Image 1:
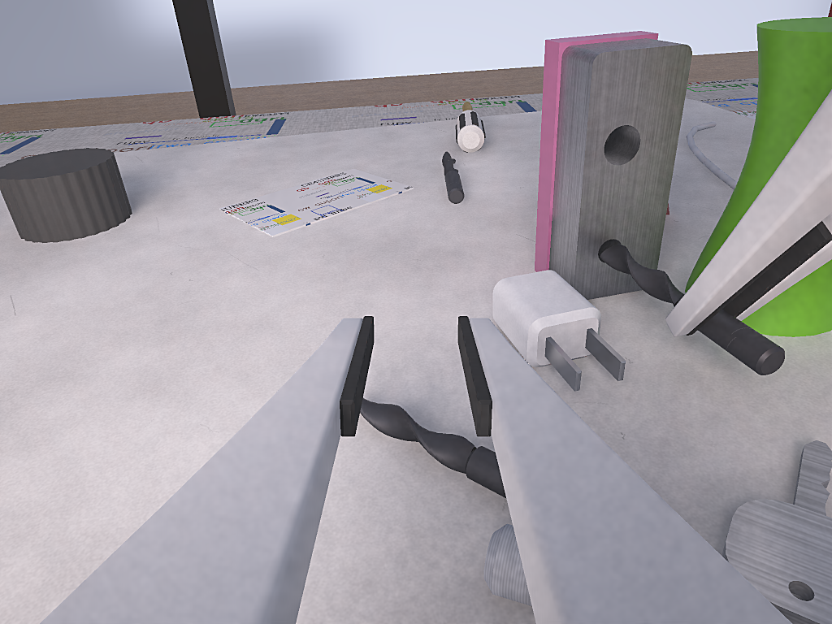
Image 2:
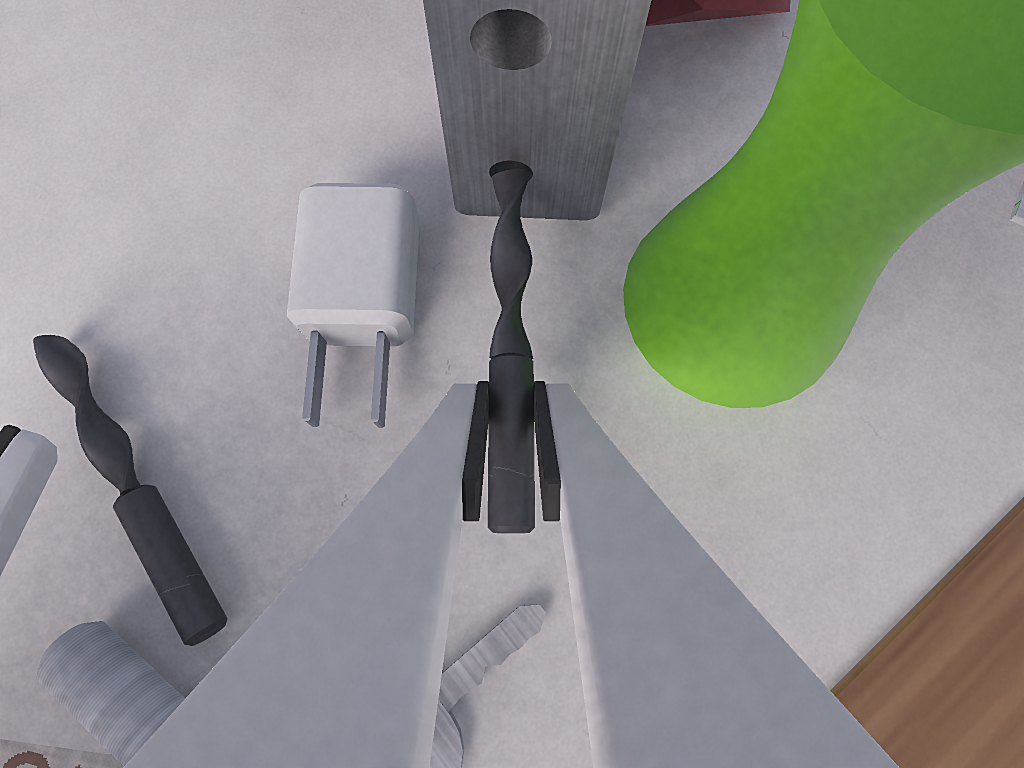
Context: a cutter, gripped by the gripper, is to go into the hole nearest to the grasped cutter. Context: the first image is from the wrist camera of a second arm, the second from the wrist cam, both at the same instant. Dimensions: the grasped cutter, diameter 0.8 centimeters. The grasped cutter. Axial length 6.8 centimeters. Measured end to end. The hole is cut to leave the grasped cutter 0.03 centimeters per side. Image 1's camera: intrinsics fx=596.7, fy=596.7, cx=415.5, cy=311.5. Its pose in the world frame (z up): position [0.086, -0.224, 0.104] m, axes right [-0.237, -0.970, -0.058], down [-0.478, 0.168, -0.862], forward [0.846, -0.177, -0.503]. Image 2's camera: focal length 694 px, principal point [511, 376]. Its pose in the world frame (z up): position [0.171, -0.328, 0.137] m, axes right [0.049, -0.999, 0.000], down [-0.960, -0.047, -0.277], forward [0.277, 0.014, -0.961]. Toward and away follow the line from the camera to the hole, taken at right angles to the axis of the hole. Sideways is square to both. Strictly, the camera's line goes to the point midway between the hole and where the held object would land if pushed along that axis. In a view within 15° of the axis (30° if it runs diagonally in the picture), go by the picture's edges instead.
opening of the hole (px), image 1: [610, 251]
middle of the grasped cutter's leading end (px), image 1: [610, 251]
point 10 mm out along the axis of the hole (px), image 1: [626, 263]
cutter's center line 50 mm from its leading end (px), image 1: [718, 325]
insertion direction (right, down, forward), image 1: [-0.24, -0.48, 0.85]
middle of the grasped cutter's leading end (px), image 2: [511, 174]
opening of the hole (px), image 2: [511, 173]
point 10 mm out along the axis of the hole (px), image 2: [508, 219]
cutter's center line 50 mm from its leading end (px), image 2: [511, 426]
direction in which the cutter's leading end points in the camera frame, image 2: [0.00, -0.96, 0.28]
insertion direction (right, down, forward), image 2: [0.05, -0.96, 0.28]
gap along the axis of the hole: 0 mm
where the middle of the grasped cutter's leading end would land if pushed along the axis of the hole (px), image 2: [511, 173]
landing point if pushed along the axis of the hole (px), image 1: [610, 251]
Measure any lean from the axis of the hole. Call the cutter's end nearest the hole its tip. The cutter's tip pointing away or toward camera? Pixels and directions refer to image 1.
toward
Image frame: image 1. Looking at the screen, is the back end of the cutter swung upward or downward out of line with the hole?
upward
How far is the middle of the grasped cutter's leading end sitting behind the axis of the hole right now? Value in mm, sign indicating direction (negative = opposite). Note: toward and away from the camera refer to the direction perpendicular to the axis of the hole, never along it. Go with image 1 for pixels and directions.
0
